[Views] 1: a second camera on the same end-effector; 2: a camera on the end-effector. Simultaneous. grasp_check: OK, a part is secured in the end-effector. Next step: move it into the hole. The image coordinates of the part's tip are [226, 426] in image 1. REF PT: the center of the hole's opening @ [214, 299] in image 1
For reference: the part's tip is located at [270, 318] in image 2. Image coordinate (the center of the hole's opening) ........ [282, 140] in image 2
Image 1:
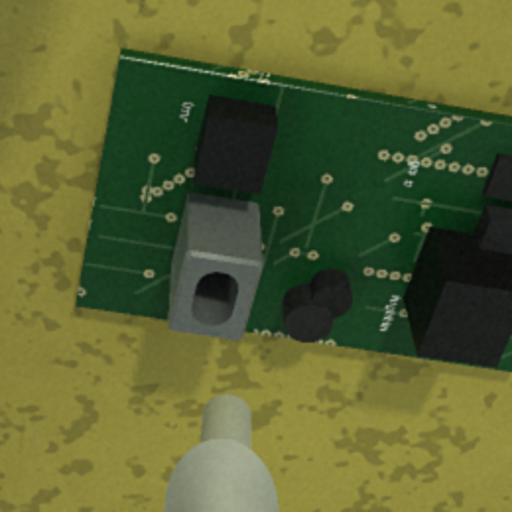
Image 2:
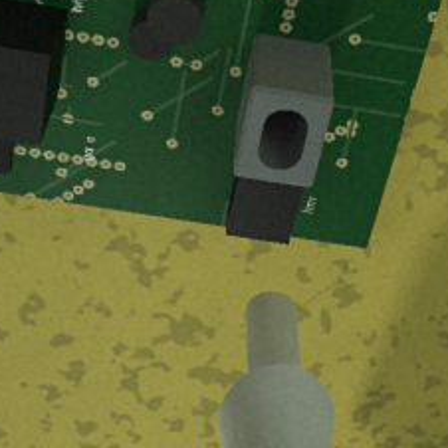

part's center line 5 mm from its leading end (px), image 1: [223, 470]
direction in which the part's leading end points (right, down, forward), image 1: [0.06, -0.35, 0.93]
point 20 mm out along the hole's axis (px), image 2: [281, 292]
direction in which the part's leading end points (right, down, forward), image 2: [-0.06, -0.56, 0.83]
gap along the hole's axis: 19 mm
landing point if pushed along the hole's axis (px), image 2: [273, 169]
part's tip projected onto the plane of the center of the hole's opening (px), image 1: [224, 272]

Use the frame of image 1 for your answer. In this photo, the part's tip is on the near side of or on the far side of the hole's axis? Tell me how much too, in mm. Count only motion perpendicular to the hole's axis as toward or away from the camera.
near side, 3 mm

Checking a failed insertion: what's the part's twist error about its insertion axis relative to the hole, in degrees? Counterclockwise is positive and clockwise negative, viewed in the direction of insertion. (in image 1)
10.7°

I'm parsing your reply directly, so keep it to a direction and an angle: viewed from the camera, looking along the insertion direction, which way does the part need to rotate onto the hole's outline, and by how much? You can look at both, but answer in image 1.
clockwise 10.7°

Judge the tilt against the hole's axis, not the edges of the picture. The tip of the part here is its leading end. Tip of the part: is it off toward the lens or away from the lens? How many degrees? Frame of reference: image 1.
Away from the lens, 7.0°

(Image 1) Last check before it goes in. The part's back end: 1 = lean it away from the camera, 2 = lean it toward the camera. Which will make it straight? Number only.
1

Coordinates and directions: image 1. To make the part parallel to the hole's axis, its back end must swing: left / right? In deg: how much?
right, 3.4 degrees

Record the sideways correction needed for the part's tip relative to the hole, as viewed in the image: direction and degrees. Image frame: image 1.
Left, 3.4°

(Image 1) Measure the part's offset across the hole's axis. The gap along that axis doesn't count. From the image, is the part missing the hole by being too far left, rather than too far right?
No

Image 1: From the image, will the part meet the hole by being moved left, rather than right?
Yes

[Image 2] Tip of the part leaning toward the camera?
Yes
